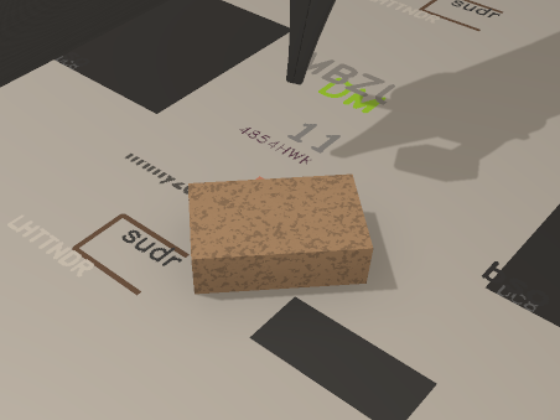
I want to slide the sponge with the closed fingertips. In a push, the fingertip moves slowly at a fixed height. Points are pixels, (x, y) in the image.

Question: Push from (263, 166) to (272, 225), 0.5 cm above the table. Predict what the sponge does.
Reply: It slides along with almost no turn.
